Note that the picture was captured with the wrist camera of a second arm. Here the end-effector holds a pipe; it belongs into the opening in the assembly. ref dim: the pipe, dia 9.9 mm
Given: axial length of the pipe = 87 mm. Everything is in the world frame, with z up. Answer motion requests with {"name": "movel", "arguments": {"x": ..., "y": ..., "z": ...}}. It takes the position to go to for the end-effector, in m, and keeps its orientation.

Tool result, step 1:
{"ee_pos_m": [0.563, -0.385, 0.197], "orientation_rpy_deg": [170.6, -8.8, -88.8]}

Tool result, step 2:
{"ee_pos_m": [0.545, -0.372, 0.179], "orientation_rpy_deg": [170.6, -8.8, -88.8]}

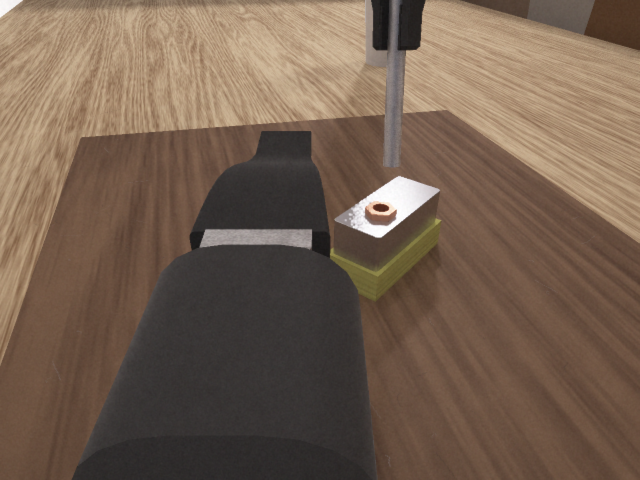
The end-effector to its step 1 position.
{"name": "movel", "arguments": {"x": 0.563, "y": -0.385, "z": 0.197}}

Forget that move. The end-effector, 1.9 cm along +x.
{"name": "movel", "arguments": {"x": 0.564, "y": -0.372, "z": 0.179}}
